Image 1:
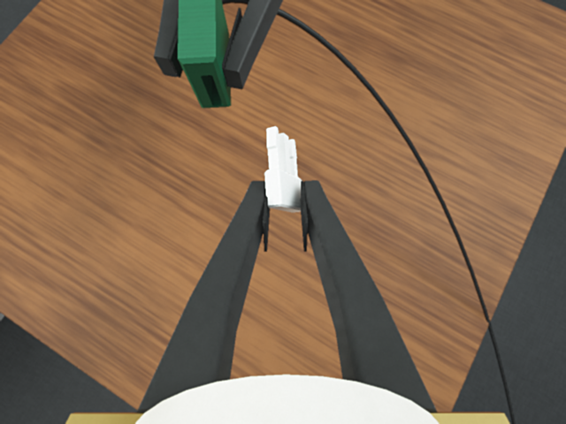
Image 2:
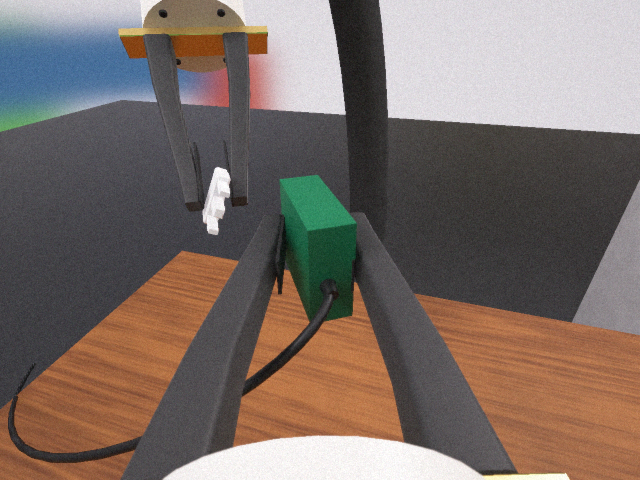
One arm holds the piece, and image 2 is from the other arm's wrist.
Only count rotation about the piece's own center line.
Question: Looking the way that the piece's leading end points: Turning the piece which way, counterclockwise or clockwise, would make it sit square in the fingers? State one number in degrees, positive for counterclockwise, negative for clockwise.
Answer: -24
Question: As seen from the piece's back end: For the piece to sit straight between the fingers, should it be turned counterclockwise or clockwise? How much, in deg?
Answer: 24° clockwise
